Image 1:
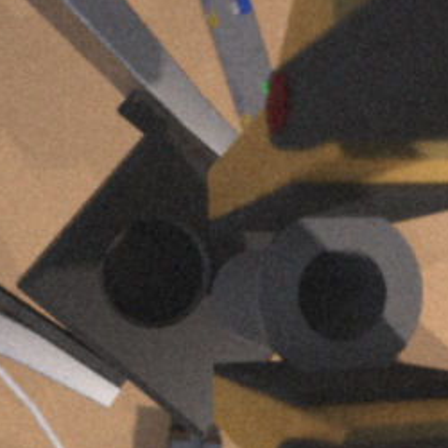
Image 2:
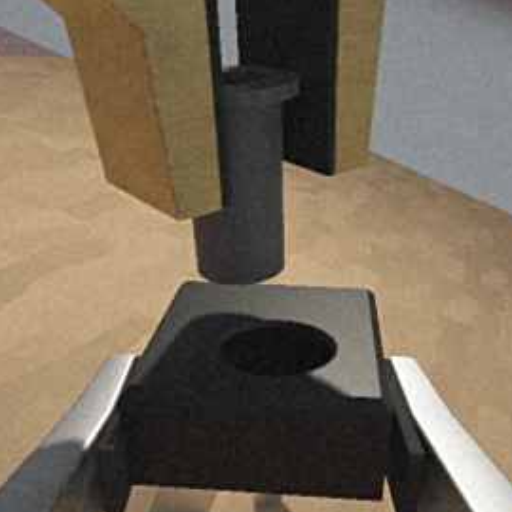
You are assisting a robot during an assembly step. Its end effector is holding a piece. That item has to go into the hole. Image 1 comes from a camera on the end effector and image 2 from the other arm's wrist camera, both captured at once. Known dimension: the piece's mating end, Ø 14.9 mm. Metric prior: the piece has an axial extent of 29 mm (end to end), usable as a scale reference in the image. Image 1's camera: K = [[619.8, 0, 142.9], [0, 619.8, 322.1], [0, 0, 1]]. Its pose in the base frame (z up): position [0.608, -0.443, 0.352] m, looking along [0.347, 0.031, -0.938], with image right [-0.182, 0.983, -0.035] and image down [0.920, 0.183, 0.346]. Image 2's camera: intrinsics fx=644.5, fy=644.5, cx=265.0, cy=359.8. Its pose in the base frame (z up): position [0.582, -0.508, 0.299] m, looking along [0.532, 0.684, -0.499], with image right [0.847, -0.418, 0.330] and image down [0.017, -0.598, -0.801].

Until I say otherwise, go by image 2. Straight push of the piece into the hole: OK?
No. Tilt the piece's tail end 3 degrees right and 6 degrees away from the camera, pivoting on its tip. Move the piece 5.7 mm right and 14.3 mm toward the camera. Then push it straight in.
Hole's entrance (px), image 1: [154, 272]
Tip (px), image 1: [256, 296]
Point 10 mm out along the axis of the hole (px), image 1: [169, 275]
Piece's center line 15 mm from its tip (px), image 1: [293, 295]
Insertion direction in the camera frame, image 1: [-0.21, -0.13, 0.97]
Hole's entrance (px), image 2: [275, 345]
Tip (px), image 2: [241, 265]
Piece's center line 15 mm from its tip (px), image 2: [235, 177]
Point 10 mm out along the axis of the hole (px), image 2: [277, 285]
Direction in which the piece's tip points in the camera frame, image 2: [0.04, 0.83, 0.56]
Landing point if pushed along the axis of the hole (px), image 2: [241, 308]
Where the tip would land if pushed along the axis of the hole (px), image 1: [238, 292]
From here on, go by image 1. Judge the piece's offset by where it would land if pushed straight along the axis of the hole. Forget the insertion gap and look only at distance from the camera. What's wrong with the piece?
Too far from the camera.
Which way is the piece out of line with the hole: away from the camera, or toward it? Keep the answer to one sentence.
It is out of line away from the camera.
